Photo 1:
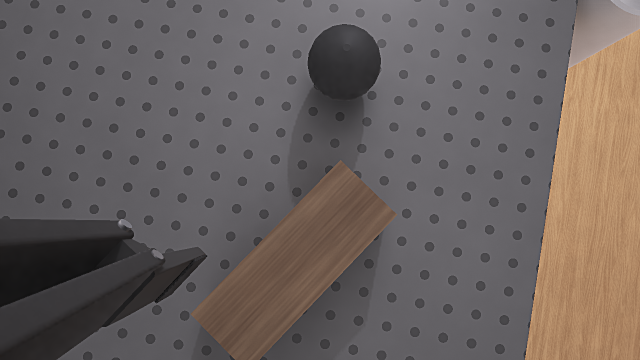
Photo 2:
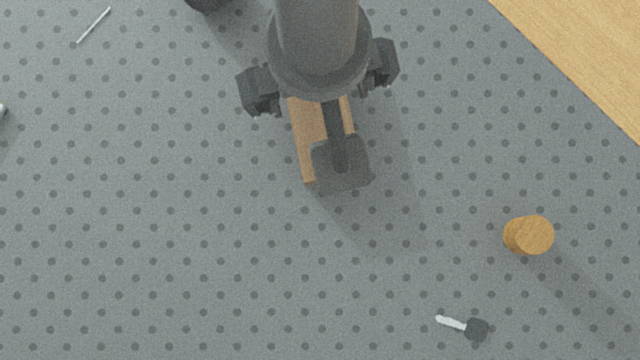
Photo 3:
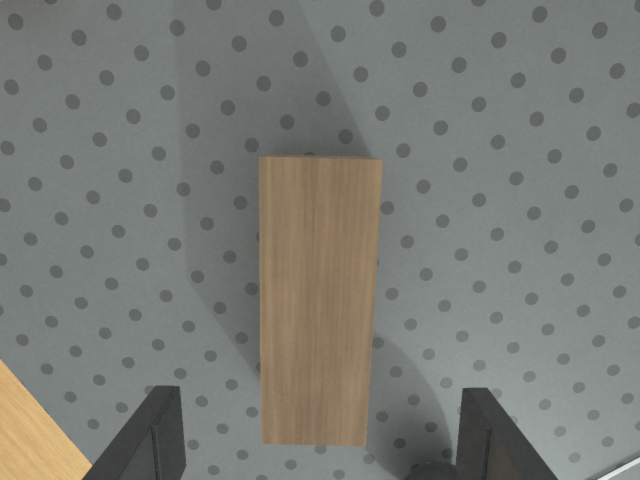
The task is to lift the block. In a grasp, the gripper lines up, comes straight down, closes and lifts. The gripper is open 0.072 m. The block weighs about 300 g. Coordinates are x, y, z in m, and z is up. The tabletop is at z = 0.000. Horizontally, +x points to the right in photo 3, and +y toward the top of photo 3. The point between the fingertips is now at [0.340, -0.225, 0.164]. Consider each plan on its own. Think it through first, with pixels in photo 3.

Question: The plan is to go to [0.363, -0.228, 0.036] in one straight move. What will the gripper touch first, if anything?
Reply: Path of the gripper's tip: [320, 427] to [361, 281]
Height above the table: 0.164 m to 0.036 m
After 0.120 m, a finger hits the block at [291, 307].
Answer: The block

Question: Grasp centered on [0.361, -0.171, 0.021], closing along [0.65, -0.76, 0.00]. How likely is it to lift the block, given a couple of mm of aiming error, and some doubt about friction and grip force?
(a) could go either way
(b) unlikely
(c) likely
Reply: Open fingertips: [316, 129] and [396, 225]
Their height above the table: 0.021 m
Way in: clear.
The fingers overlap it by 0.026 m from their tips.
They meet a corner or a slope.
That's too steep for friction to hold.
Answer: b

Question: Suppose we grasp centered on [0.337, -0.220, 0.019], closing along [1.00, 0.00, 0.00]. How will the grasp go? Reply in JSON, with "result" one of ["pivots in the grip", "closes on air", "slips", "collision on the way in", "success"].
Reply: Open fingertips: [256, 258] and [375, 258]
Their height above the table: 0.019 m
Way in: clear.
The fingers overlap it by 0.029 m from their tips.
Width at the pads: 0.062 m
Once gripped, the pads press on it head-on.
Weight: about 300 g
Center of mass: [317, 297], 0.023 m horizontally from the middle of where it's gripped
The pads can hold that.
Answer: {"result": "success"}

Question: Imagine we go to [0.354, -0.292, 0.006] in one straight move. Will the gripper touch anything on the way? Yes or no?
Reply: Path of the gripper's tip: [320, 427] to [341, 356]
Height above the table: 0.164 m to 0.006 m
After 0.128 m, a finger hits the block at [274, 383].
Answer: Yes

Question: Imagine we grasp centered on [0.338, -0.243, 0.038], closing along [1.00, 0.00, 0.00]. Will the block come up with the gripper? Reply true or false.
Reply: Open fingertips: [254, 306] and [380, 307]
Their height above the table: 0.038 m
Way in: clear.
The fingers overlap it by 0.009 m from their tips.
Width at the pads: 0.062 m
Once gripped, the pads press on it head-on.
Weight: about 300 g
Center of mass: [317, 297], 0.000 m horizontally from the middle of where it's gripped
The pads can hold that.
Answer: true
